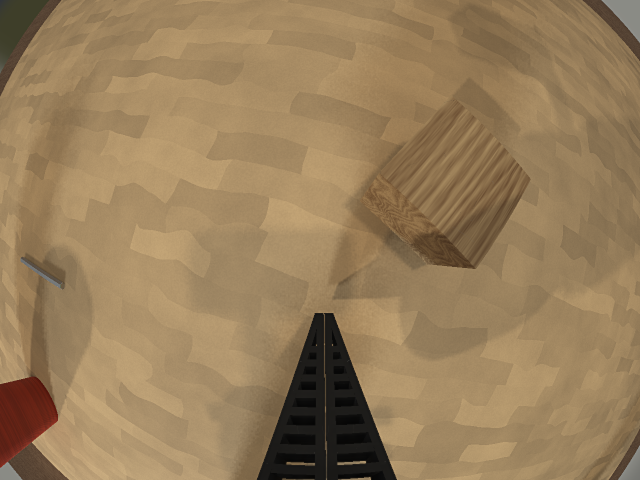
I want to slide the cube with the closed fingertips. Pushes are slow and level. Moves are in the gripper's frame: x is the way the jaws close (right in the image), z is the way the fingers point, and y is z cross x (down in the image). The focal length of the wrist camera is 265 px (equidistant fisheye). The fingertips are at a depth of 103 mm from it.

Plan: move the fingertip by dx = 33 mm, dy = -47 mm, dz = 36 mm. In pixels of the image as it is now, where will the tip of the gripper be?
(398, 170)

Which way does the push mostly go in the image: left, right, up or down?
up

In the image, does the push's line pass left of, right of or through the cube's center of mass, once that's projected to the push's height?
Left of it

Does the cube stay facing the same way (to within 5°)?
No
